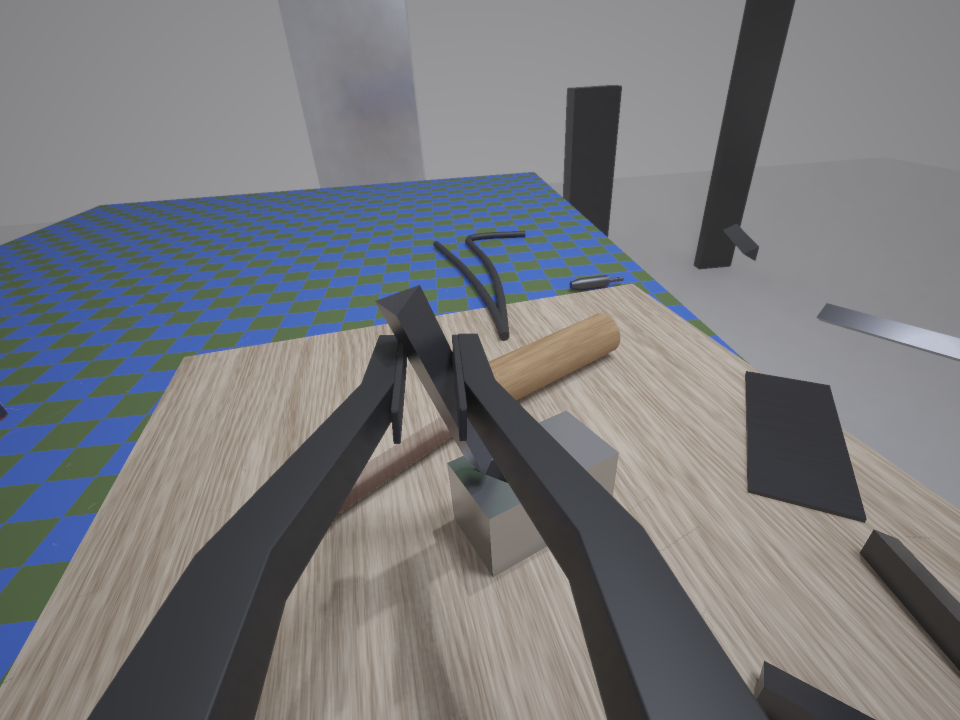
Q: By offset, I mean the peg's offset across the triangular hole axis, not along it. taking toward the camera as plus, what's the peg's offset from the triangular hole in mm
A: +1.1 mm
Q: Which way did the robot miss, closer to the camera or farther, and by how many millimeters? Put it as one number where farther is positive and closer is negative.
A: -1.1 mm
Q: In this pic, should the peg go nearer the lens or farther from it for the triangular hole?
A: Farther
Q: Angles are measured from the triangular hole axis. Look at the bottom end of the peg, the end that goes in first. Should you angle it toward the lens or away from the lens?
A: toward
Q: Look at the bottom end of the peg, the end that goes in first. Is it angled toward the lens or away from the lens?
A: away
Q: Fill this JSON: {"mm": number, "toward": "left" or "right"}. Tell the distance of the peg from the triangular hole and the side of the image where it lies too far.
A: {"mm": 5.5, "toward": "left"}
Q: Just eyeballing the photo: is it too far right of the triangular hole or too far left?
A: It's too far left.
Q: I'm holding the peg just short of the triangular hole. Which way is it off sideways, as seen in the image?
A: Left.
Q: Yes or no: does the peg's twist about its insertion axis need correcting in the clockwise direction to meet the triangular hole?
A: No
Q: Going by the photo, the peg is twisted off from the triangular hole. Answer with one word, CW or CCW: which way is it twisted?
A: CW
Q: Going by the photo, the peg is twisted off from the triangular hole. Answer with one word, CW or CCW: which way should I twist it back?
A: CCW
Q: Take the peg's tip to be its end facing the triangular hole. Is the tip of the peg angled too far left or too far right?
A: Too far right
